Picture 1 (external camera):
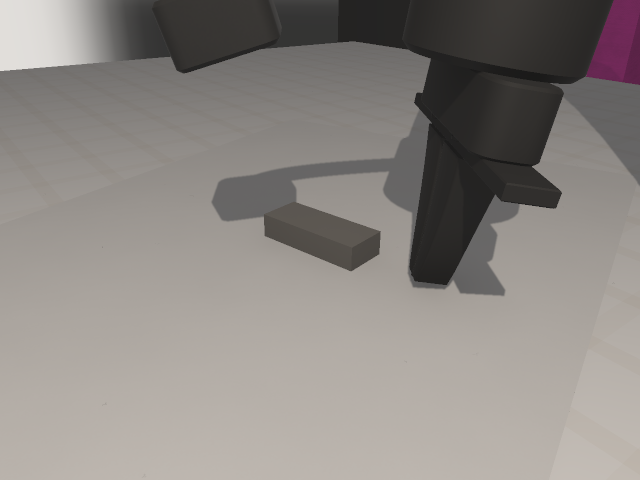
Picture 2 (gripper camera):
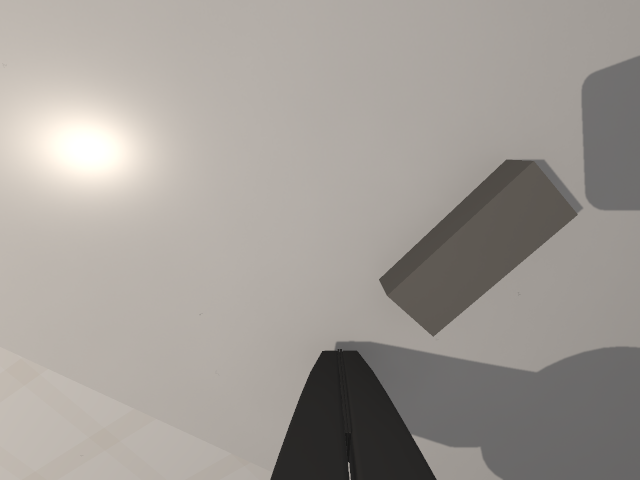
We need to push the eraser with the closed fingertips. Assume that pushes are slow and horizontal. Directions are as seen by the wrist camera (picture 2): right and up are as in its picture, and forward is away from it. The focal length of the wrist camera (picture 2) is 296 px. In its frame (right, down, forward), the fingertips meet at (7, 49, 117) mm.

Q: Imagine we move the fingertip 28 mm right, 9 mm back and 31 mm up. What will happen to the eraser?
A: It slides along with almost no turn.
